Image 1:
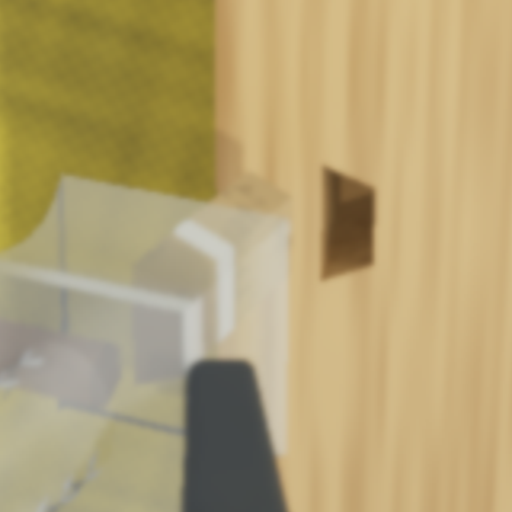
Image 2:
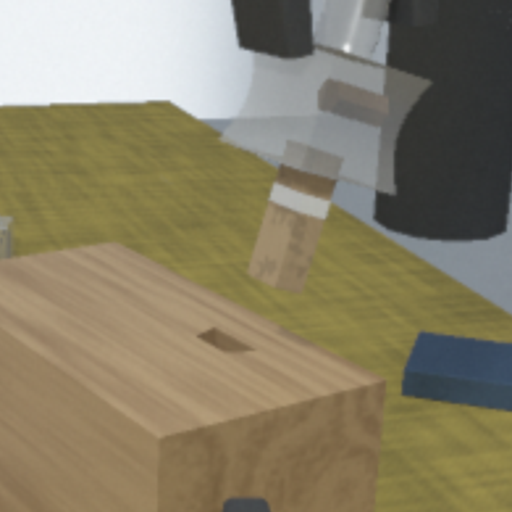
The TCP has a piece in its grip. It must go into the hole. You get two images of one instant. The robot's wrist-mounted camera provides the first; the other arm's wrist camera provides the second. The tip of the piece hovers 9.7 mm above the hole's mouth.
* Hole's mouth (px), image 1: (347, 225)
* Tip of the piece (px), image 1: (271, 229)
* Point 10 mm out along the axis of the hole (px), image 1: (336, 273)
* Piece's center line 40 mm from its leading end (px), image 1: (24, 447)
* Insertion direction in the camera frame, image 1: [0.12, -0.38, 0.92]
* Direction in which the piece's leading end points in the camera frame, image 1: [0.41, -0.34, 0.85]
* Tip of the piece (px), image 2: (270, 282)
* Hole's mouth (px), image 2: (223, 341)
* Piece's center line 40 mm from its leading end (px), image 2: (351, 19)
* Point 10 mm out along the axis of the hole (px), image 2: (225, 279)
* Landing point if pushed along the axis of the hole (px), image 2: (267, 342)
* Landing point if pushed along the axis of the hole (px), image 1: (286, 184)
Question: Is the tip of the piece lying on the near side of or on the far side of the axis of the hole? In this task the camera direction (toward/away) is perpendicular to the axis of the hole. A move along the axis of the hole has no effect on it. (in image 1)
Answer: Near side
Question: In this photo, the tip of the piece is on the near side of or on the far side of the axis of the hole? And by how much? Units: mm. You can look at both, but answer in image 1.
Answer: Near side, 2.3 mm
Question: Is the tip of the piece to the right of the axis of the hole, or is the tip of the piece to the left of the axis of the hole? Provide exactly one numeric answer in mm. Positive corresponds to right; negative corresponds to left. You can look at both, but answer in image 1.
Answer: -6.4
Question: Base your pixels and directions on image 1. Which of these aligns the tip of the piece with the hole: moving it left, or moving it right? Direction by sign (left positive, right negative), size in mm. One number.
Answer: -6.4
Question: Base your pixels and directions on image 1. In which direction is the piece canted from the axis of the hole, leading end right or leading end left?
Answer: Right
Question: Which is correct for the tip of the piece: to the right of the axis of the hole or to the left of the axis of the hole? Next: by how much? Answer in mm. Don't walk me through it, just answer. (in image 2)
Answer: Right, 6.8 mm
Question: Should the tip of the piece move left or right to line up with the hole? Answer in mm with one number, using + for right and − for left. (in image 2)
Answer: -6.8
